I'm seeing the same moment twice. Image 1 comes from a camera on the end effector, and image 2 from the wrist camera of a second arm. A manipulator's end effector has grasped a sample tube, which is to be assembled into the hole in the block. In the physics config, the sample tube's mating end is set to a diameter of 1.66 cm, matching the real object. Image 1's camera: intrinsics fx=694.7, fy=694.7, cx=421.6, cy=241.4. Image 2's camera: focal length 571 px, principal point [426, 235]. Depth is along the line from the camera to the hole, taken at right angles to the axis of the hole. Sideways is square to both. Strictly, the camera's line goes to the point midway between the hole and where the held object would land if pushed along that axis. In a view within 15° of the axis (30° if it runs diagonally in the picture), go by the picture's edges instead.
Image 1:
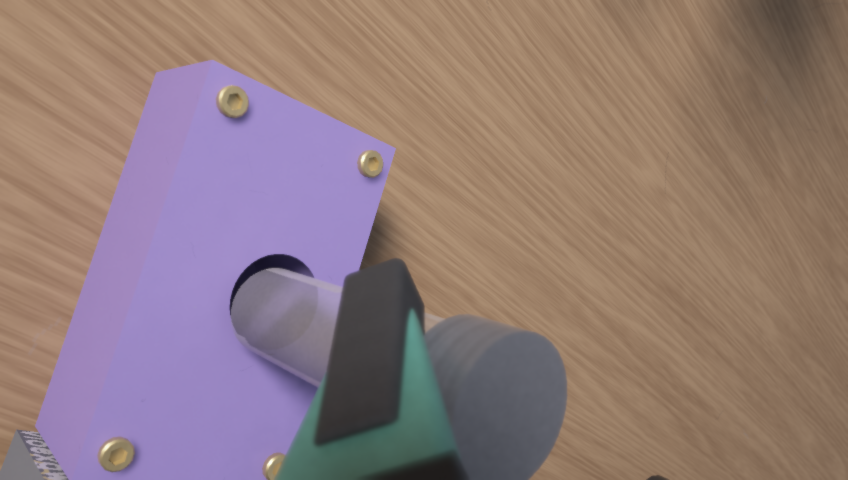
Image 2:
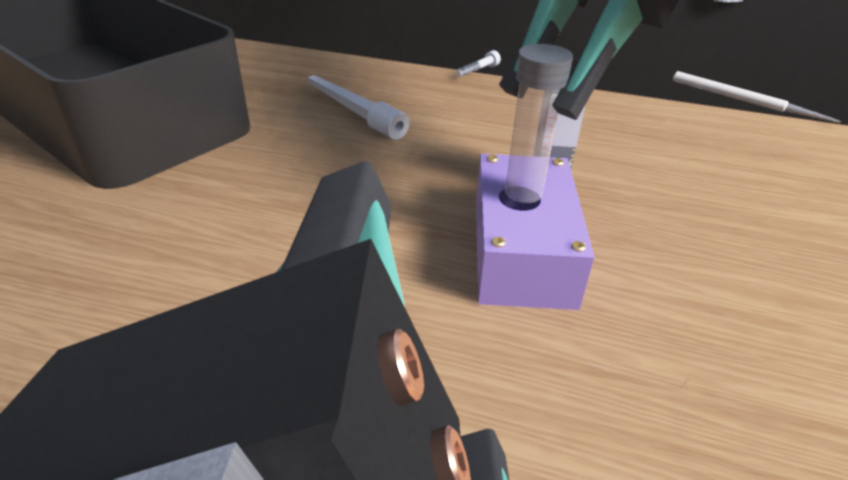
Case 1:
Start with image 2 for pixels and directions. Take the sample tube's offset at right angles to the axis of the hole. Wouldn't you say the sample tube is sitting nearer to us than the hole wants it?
No
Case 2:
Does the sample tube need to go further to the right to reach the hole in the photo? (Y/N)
N
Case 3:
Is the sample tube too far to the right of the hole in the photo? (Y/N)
Y
